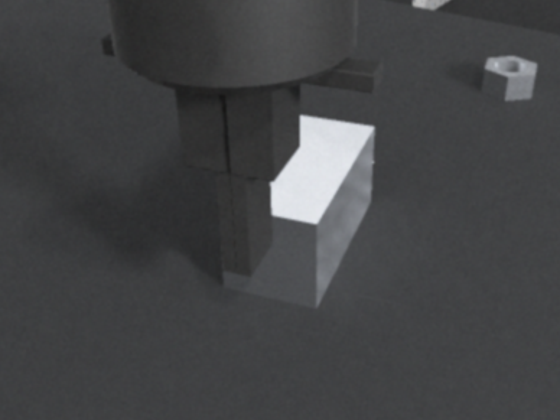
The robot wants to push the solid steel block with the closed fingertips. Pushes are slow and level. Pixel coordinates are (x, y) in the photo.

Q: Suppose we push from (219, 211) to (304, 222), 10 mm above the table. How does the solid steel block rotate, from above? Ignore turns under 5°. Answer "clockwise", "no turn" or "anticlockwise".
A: no turn
